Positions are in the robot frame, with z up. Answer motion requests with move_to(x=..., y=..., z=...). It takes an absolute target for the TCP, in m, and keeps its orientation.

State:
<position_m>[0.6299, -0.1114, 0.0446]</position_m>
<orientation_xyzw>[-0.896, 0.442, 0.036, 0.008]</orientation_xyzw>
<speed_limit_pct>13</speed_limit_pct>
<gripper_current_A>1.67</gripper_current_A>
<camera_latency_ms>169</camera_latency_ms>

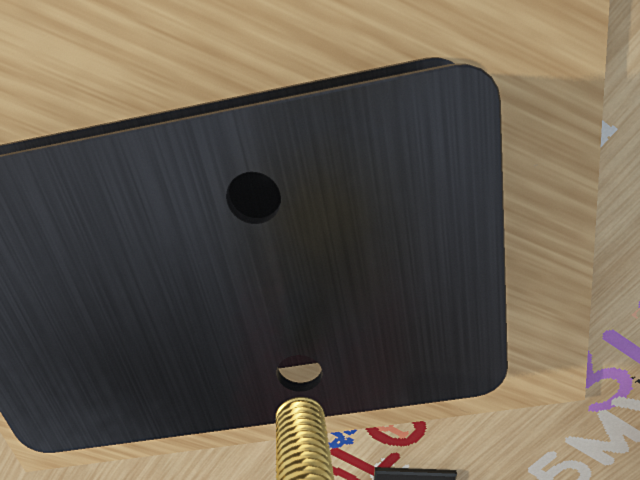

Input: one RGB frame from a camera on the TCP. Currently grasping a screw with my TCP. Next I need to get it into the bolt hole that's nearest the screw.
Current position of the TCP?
[0.6299, -0.1114, 0.0446]
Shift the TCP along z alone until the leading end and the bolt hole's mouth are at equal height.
move_to(x=0.6299, y=-0.1114, z=0.0320)
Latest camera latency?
169 ms
